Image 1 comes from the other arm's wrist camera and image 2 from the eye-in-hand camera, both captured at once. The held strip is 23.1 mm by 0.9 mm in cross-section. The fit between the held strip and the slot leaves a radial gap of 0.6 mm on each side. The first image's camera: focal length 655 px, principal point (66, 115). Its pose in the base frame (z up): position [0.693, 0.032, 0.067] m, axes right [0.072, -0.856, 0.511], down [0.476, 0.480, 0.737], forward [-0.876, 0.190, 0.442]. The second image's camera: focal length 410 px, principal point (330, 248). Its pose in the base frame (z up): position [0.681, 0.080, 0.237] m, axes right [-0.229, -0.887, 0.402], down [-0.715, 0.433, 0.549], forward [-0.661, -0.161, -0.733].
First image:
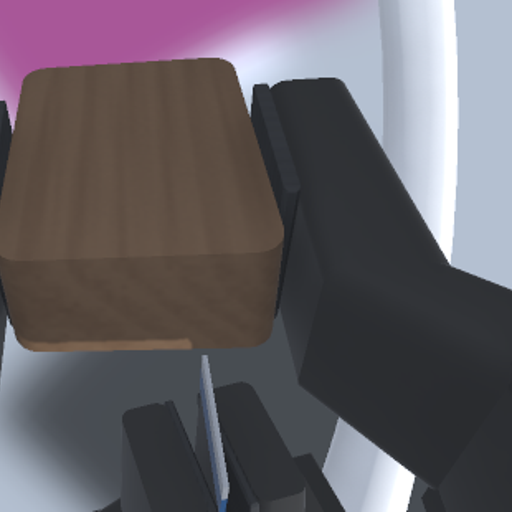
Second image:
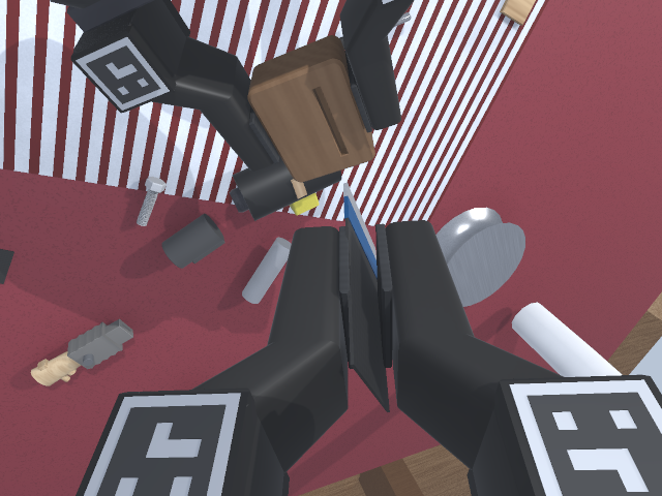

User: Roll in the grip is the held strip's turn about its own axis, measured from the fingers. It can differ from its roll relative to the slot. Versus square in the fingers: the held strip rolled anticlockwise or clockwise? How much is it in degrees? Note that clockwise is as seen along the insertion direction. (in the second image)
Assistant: 14° anticlockwise
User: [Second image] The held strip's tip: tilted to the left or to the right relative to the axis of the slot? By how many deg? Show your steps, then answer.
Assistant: Tip at (360, 218)
30 mm back along its center line: (368, 338)
If it were straight, that would be at (373, 336)
The difference has a component of 4.3 px to the left
At about 5.52 px/mm, that's 4.3 / 5.52 = 0.8 mm
Its rear end leans asin(0.8 / 30) = 2° that way, so its tip points to the right
So: 2° right
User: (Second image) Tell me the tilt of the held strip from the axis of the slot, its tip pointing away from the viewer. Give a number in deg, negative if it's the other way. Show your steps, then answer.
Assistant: If it were straight, the held strip would be seen about 45° from end-on
It's seen about 47° from end-on
Its rear end leans 47 - 45 = 2° away from the viewer, so its tip points toward the viewer
So: -2
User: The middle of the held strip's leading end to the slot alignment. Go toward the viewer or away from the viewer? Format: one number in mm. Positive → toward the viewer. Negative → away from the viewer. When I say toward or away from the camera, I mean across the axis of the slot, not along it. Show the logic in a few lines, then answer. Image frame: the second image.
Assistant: The second image: tip at (360, 218), slot at (331, 124)
The first image: tip at (214, 415), slot at (175, 234)
Let g be the gap along the axis, d the offset away from the second image's camera, and s the offset to the right in the second image
s ≈ 5.7 mm
In the second image it looks 21.1 mm out along the axis: 0.53 g + 0.84 d - 0.03 s = 21.1
In the first image it looks 30.3 mm out along the axis: 0.69 g - 0.68 d - 0.25 s = 30.3
Solving: g = 43.7 mm, d = -2.3 mm
So: -2.3
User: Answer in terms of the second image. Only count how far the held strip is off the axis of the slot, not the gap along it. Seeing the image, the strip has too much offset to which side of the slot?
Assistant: The right
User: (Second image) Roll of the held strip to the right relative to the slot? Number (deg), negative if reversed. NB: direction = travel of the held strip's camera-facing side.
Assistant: 1
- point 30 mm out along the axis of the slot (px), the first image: (177, 366)
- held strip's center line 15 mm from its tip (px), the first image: (209, 459)
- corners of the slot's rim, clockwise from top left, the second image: (312, 90), (319, 87), (347, 153), (341, 156)
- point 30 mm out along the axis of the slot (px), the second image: (334, 189)
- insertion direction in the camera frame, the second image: [-0.03, -0.76, 0.65]
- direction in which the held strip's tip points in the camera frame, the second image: [0.00, -0.77, 0.63]
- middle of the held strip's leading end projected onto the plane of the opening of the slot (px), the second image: (349, 115)
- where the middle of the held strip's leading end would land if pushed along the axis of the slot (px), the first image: (223, 236)
